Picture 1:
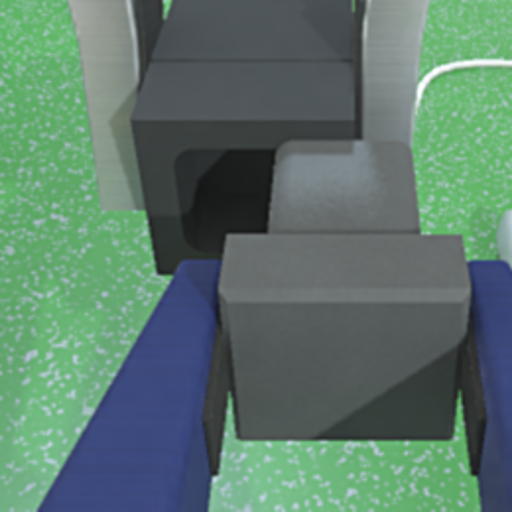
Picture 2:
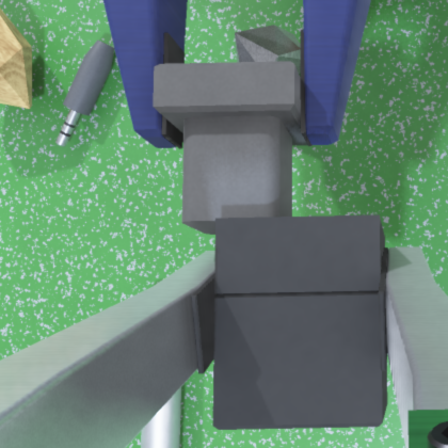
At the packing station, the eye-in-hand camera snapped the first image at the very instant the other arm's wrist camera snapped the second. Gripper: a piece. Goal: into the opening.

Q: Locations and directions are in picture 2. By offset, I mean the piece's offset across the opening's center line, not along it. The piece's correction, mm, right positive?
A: 15.1 mm

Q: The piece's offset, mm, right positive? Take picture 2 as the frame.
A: -15.1 mm

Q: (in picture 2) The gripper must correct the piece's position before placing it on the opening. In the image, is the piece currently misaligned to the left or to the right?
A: To the left
